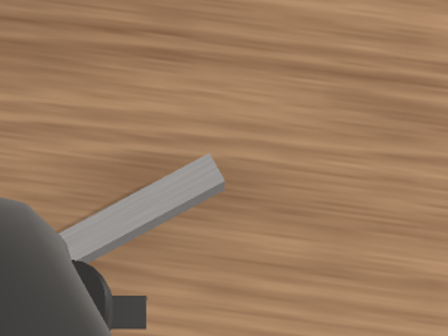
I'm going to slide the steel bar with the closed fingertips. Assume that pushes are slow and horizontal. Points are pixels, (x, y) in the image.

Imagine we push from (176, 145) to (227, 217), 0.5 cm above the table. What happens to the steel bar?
It slides, and turns clockwise by about 35° (seen from above).
